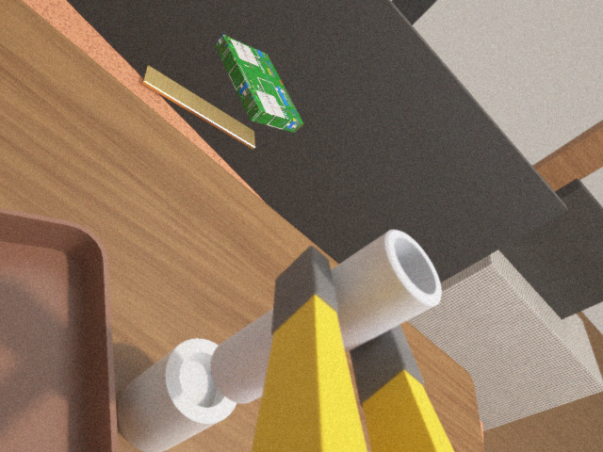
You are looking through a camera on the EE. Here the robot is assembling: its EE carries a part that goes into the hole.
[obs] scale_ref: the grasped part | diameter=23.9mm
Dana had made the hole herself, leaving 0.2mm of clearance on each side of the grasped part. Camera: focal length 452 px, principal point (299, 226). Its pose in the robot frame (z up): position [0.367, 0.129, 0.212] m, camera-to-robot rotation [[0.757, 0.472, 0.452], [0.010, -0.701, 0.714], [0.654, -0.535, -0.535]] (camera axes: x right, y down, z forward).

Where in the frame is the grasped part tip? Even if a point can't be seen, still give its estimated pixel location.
(237, 370)
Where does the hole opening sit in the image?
(204, 379)
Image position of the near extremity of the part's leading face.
(215, 385)
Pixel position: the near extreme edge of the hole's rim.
(183, 392)
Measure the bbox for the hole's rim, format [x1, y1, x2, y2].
[179, 352, 227, 407]
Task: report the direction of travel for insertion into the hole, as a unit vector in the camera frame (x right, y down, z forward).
[-0.65, 0.54, 0.53]
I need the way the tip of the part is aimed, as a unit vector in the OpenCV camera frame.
[-0.67, 0.52, 0.53]
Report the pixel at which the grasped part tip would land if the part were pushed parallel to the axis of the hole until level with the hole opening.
(191, 400)
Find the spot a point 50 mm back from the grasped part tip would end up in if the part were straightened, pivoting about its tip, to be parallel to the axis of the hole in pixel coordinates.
(330, 312)
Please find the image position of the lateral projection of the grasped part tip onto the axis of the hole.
(250, 349)
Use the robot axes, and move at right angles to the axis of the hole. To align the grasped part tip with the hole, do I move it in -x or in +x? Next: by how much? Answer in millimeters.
+x, 4.5 mm
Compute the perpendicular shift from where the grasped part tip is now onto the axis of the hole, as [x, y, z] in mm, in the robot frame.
[4.5, 10.7, 0.0]
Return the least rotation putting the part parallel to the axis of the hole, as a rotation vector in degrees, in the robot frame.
[0, -1, 0]
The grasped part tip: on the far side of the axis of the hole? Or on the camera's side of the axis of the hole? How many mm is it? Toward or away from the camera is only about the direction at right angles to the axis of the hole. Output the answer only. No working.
Camera's side, 10.8 mm
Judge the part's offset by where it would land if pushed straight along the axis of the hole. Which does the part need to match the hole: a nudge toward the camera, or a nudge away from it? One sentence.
It needs a nudge away from the camera.
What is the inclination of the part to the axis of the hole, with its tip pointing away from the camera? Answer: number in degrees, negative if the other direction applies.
-1
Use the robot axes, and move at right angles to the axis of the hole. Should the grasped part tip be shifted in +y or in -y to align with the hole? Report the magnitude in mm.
+y, 10.7 mm
